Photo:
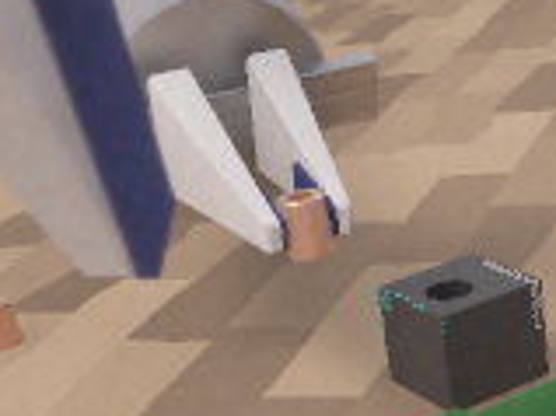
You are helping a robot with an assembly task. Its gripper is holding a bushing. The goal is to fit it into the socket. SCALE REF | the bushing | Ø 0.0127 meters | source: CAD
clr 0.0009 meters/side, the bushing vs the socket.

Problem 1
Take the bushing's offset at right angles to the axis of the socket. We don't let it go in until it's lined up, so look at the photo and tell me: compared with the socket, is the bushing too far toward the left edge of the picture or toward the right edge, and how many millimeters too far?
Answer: Toward the left edge, 36 mm
